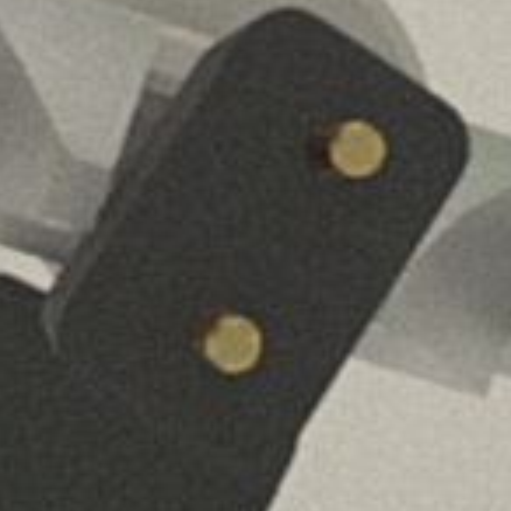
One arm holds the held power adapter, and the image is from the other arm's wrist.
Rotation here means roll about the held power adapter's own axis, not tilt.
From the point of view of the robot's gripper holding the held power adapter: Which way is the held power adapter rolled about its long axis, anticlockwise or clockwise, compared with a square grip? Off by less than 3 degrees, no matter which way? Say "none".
anticlockwise

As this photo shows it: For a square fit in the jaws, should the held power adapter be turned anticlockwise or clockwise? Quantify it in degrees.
anticlockwise, 15 degrees

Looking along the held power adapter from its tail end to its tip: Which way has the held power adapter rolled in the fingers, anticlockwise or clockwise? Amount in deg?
anticlockwise, 15 degrees

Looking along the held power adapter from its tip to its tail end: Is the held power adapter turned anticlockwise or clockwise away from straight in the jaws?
clockwise
